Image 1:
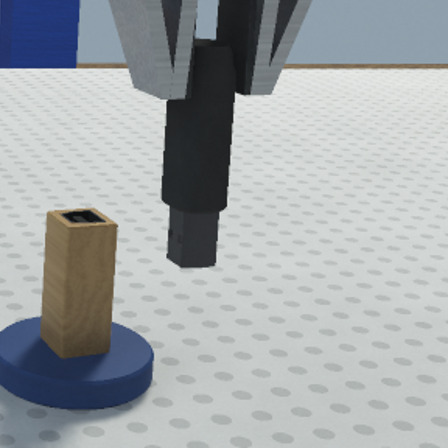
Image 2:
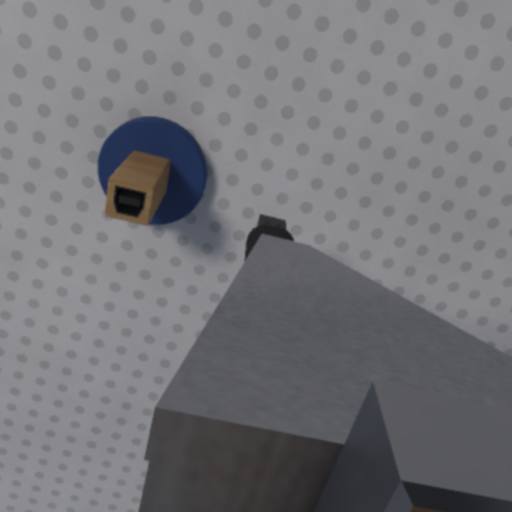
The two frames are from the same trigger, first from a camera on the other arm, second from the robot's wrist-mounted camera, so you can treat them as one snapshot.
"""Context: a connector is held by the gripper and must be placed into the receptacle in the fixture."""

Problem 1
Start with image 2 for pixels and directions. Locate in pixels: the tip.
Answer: (269, 227)
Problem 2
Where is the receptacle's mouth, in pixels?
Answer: (129, 202)
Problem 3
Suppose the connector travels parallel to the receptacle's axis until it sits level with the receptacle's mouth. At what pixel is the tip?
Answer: (269, 223)
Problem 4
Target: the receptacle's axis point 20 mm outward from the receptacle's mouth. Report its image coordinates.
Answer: (112, 227)
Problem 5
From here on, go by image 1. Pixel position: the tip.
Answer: (189, 261)
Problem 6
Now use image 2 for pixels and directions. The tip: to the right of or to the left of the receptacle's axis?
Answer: Right
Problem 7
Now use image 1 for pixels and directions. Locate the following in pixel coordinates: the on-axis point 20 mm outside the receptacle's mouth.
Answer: (86, 134)
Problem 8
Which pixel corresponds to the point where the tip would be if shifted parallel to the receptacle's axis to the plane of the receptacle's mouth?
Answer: (187, 279)
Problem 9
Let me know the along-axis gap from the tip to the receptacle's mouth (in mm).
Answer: 3.8
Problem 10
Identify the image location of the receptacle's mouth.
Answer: (81, 217)
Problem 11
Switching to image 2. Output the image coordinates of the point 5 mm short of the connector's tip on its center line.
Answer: (269, 234)
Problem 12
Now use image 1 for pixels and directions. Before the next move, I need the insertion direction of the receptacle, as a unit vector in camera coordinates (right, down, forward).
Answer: [-0.05, 0.98, 0.18]
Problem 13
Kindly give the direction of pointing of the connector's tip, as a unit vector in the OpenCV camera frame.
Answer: [-0.04, 0.98, 0.18]
